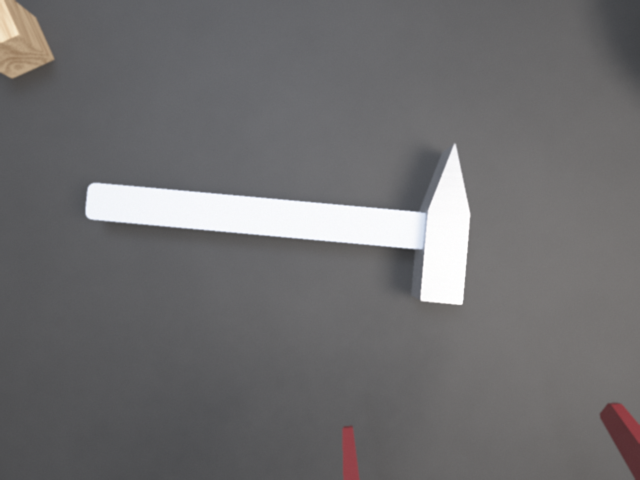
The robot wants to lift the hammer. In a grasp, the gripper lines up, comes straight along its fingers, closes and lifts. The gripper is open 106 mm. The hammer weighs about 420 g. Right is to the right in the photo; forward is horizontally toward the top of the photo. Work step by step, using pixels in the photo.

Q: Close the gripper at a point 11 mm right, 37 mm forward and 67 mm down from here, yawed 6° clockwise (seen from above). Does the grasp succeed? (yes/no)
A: Open fingertips: (361, 304) and (540, 306)
Their height above the table: 29 mm
Way in: clear.
Between the pads: nothing. They close 4 mm short of it.
Answer: no
